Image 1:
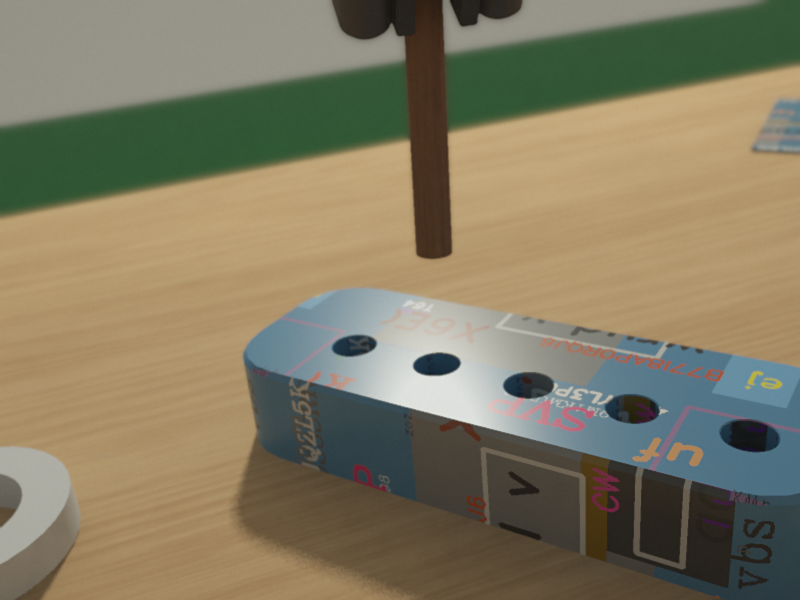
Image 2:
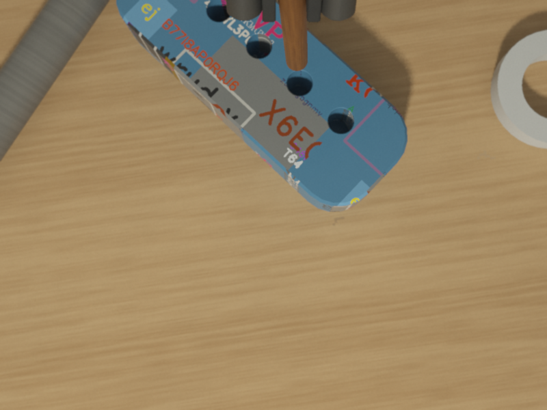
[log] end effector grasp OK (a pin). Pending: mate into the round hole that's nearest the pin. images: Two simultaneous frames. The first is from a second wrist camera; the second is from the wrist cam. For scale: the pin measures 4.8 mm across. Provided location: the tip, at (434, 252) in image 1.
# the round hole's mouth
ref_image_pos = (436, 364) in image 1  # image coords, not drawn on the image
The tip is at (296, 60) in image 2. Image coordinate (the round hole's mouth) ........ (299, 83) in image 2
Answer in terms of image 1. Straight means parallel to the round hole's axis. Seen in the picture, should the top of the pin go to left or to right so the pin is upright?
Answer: left
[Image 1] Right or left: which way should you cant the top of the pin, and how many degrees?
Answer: Left, 2 degrees
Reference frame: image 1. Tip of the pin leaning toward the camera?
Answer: Yes
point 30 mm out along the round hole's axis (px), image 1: (419, 154)
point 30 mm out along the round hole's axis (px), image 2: (302, 37)
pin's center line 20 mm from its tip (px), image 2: (294, 26)
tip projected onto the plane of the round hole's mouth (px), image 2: (296, 83)
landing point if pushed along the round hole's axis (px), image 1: (442, 362)
